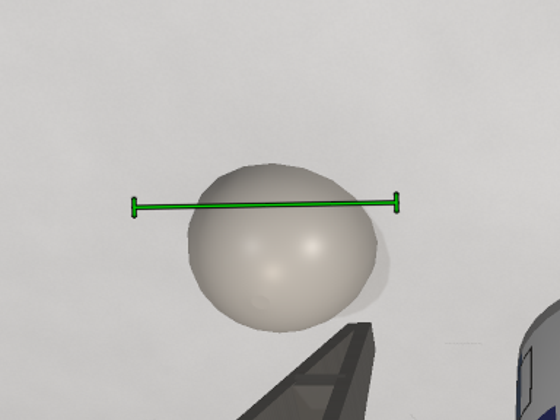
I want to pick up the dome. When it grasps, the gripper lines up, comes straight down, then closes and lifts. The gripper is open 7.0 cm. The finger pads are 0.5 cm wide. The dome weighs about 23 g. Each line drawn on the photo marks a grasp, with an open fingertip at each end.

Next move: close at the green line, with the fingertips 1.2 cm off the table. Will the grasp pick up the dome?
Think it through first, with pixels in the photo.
Open fingertips: [134, 207] and [396, 202]
Way in: clear.
The fingers overlap it by 0.8 cm from their tips.
They meet a corner or a slope.
That's too steep for friction to hold.
Answer: No.
